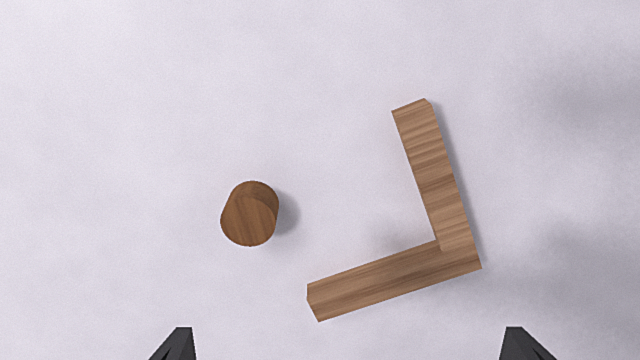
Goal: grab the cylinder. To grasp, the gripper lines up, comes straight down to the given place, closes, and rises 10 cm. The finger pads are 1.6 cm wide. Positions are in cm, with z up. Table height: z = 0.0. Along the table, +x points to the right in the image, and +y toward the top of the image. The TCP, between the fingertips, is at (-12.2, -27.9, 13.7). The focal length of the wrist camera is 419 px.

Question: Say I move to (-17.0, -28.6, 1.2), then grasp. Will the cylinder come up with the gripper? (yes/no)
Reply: yes

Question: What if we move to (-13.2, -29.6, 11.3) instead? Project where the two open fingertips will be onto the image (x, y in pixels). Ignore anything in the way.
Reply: (189, 336) and (439, 335)

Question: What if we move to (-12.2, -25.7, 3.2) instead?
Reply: (244, 159) and (425, 159)
